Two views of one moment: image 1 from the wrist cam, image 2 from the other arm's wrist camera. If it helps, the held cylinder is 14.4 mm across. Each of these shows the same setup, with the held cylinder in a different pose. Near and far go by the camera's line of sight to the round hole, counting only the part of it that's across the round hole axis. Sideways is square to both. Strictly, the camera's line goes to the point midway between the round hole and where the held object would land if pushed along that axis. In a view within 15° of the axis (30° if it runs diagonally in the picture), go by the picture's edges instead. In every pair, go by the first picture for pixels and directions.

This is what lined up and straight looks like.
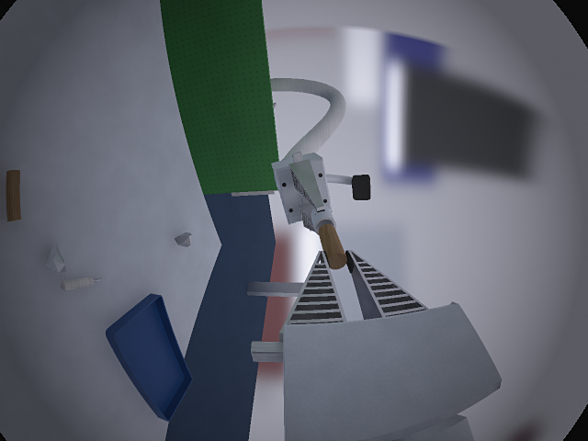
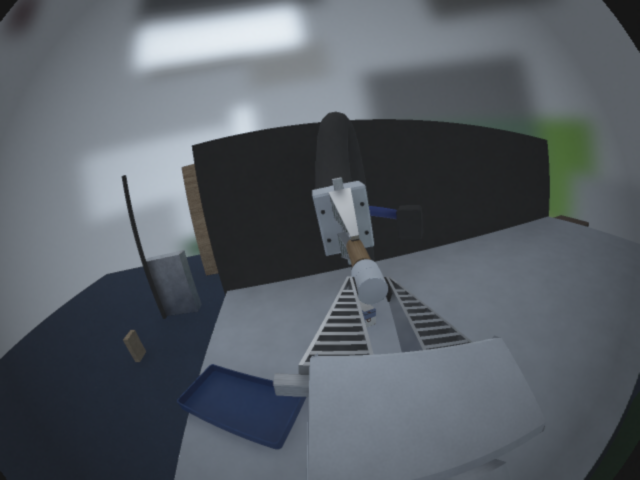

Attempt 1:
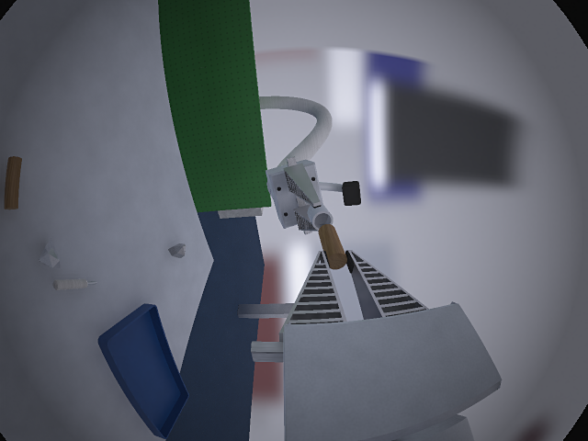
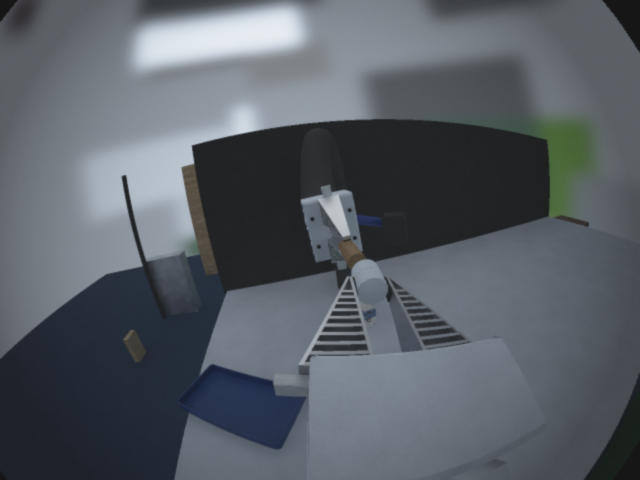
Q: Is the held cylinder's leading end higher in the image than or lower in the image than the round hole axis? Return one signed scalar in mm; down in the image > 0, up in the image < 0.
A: 3
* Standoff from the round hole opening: 16 mm

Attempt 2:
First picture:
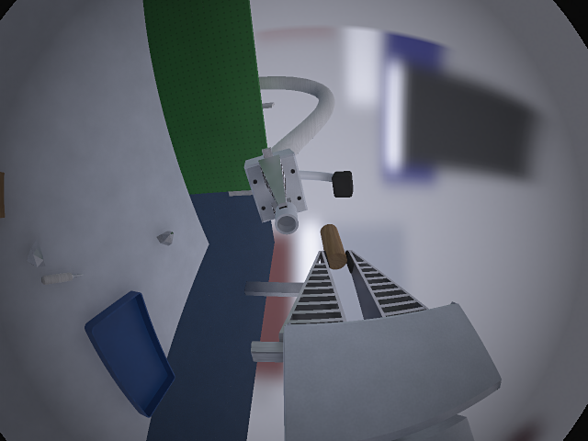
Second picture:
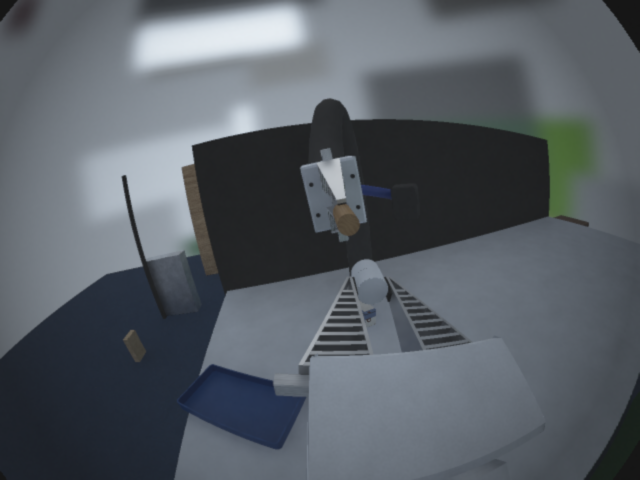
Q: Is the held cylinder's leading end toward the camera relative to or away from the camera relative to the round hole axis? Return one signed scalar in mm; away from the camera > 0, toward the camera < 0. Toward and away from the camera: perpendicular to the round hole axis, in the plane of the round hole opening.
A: 14
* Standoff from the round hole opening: 2 mm

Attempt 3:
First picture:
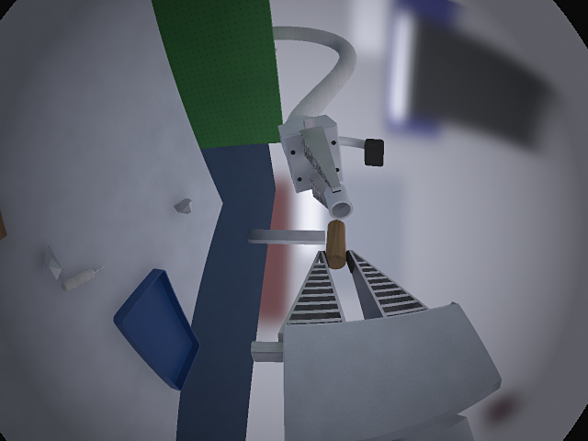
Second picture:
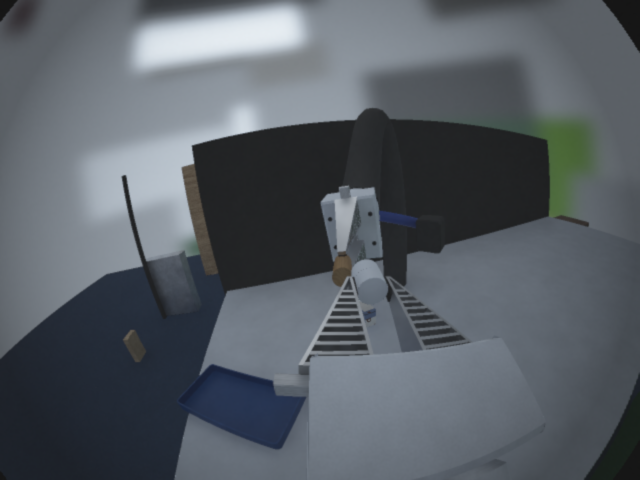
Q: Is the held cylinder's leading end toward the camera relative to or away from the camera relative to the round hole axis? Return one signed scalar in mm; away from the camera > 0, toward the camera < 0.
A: 14
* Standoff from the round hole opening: 2 mm
